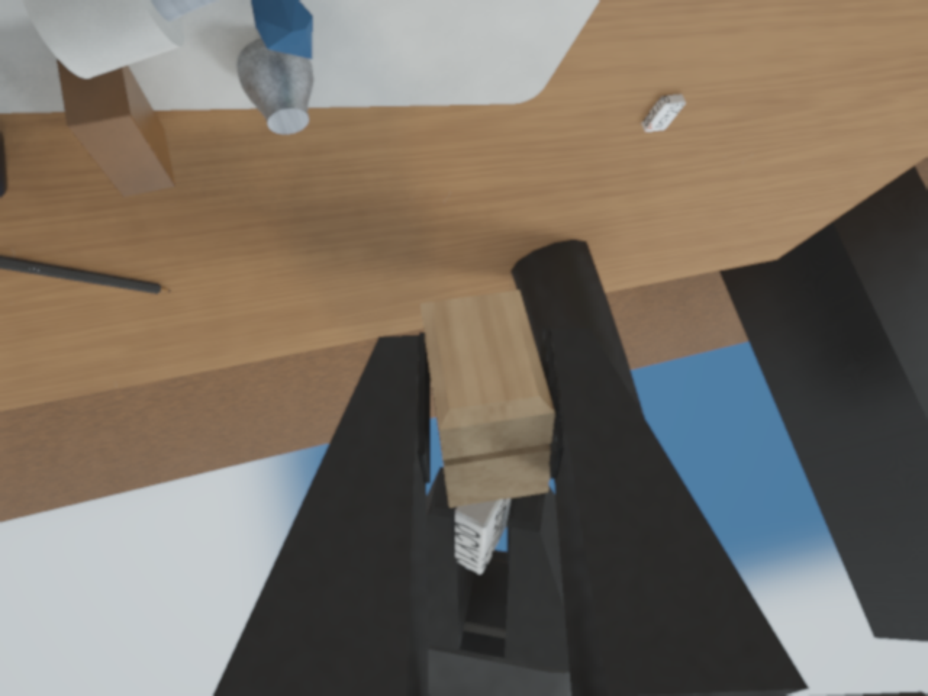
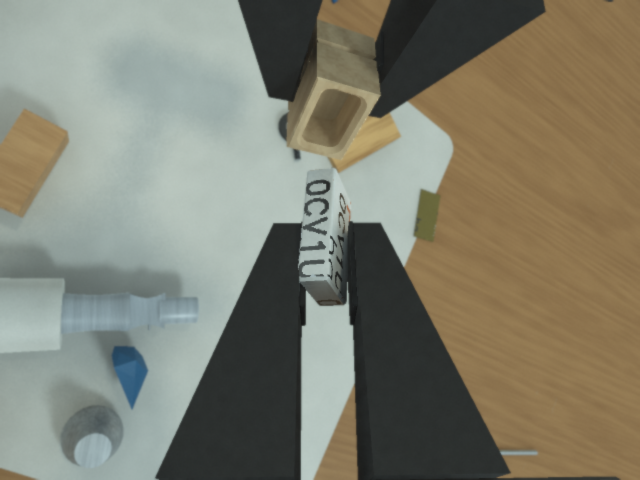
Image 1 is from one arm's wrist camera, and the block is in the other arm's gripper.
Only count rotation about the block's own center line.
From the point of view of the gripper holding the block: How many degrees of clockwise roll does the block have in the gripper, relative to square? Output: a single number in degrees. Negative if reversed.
-17

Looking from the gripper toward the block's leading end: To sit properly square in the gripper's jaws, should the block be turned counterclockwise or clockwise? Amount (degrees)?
17° clockwise

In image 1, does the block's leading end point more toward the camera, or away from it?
Toward
